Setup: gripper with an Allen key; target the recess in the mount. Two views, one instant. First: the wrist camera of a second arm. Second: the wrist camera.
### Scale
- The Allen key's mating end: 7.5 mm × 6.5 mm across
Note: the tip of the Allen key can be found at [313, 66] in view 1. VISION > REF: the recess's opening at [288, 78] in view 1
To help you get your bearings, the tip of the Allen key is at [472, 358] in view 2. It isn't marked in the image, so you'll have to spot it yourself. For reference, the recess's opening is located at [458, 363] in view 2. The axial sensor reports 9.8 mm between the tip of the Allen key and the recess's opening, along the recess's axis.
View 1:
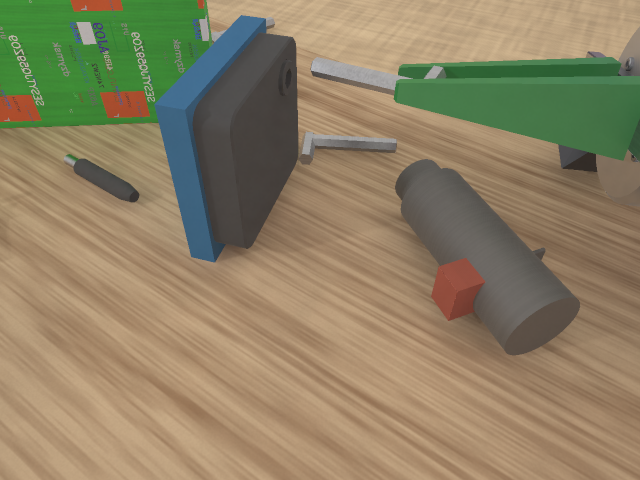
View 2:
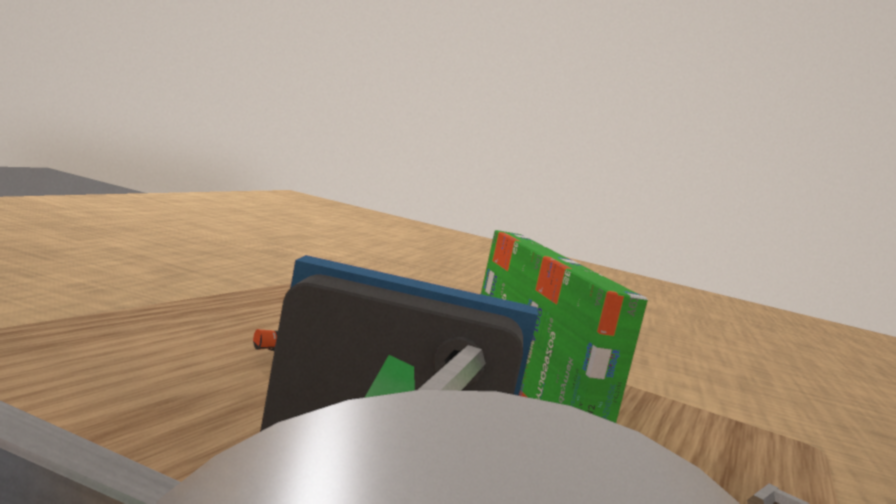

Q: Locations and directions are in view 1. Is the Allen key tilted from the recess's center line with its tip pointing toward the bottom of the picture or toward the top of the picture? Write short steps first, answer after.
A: Tip at [313, 66]
30 mm back along its center line: [384, 82]
If it were straight, that would be at [387, 77]
The difference has a component of 5.8 px toward the bottom of the picture
At about 2.72 px/mm, that's 5.8 / 2.72 = 2.1 mm
Its back end leans asin(2.1 / 30) = 4° that way, so its tip points toward the top of the picture
Answer: up

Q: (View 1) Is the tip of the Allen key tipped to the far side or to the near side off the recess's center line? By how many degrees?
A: 9° to the far side

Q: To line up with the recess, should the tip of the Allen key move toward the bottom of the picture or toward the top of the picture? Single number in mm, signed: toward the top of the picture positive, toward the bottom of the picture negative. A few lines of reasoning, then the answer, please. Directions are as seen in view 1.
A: Tip at [313, 66], recess at [288, 78]
Gap along the axis ≈ 9.8 mm
Pushed straight in, it lands at [290, 62]
Its miss has a component of 15.8 px toward the top of the picture
Scale that way ≈ 2.58 px/mm
Offset = 15.8 / 2.58 = 6.1 mm
Answer: -6.1
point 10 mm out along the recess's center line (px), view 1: [311, 82]
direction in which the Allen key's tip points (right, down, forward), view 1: [-0.90, -0.31, 0.31]
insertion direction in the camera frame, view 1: [-0.96, -0.21, 0.19]
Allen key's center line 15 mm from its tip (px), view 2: [458, 372]
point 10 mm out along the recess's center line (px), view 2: [455, 374]
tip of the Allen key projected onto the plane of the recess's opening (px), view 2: [474, 348]
